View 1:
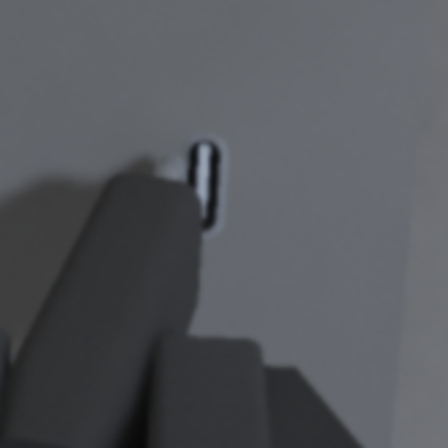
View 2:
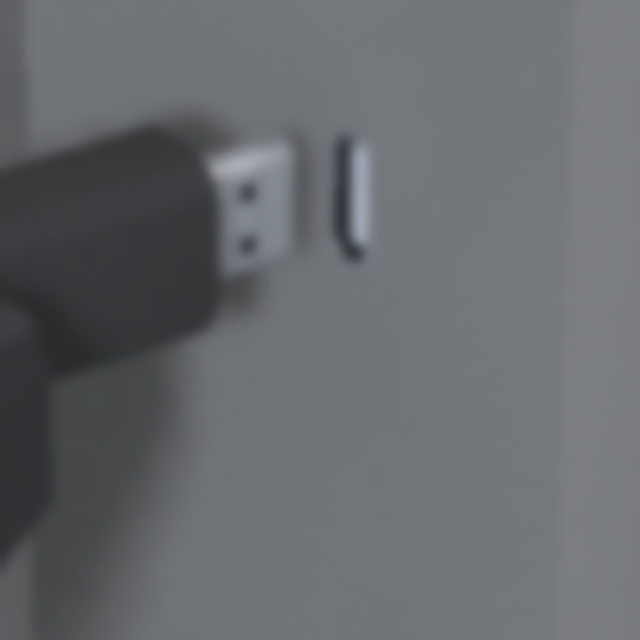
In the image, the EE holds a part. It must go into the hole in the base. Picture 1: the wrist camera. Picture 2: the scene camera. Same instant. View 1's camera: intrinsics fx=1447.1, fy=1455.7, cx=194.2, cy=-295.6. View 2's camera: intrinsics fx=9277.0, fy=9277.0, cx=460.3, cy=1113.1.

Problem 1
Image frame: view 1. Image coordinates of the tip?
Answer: (170, 198)

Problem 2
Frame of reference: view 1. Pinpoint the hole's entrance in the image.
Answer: (202, 186)

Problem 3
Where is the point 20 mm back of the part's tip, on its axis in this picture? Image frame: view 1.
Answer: (110, 340)

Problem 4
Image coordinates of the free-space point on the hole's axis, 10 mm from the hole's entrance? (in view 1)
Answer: (203, 250)

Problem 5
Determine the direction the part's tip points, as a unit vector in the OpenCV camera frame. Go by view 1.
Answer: [0.20, -0.17, 0.97]

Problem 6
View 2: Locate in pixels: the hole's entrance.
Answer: (350, 199)

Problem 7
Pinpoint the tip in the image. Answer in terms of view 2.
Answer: (284, 194)

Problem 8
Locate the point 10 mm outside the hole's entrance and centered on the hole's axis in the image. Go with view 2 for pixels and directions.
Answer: (229, 258)

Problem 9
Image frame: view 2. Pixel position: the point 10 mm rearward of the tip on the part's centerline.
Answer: (142, 239)

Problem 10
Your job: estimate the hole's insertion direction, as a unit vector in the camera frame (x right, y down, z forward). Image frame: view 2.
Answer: [0.71, -0.40, 0.57]

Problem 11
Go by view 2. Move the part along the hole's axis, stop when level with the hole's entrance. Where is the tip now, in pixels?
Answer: (319, 178)

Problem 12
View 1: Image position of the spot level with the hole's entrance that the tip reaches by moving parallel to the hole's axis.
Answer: (171, 181)

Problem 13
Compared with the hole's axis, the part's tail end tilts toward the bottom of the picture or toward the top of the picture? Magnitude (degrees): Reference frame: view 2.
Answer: 7 degrees up

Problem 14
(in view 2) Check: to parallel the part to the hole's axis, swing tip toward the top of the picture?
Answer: yes

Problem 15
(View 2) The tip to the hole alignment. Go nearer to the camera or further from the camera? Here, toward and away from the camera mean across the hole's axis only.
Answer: nearer

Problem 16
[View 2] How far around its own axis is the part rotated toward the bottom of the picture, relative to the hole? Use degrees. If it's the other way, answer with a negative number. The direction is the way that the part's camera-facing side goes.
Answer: 0

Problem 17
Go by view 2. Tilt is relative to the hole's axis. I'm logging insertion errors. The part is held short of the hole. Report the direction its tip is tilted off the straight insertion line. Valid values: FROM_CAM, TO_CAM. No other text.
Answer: TO_CAM

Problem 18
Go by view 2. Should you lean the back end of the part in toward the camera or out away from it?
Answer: toward

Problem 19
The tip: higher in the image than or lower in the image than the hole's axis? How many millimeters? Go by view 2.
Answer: 2.0 mm higher

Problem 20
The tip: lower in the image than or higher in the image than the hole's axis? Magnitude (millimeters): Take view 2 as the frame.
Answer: 2.0 mm higher
